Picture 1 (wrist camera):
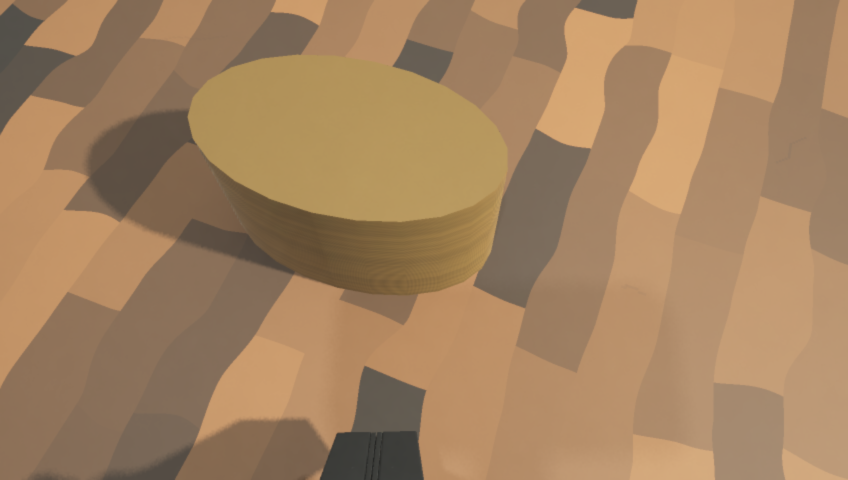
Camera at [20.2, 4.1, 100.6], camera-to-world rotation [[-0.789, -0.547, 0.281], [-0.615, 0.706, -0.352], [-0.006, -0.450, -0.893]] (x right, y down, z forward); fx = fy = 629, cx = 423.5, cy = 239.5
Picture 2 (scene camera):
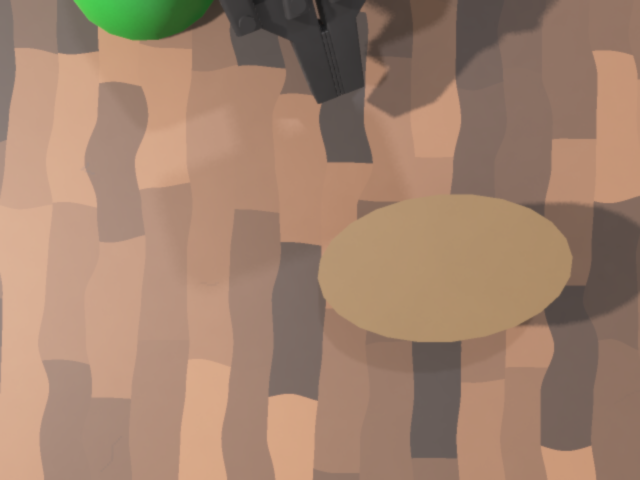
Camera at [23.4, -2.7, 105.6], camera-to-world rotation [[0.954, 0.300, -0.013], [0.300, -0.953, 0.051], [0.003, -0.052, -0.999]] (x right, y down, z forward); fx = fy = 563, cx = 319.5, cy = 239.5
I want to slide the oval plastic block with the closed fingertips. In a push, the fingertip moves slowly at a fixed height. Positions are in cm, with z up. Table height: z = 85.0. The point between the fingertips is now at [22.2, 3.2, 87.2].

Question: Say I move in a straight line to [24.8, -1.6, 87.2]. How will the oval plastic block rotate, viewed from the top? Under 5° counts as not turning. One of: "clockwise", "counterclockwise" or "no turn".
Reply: counterclockwise

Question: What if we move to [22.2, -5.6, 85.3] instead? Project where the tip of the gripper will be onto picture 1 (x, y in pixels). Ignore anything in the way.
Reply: [583, 204]

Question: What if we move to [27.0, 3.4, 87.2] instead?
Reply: [210, 323]
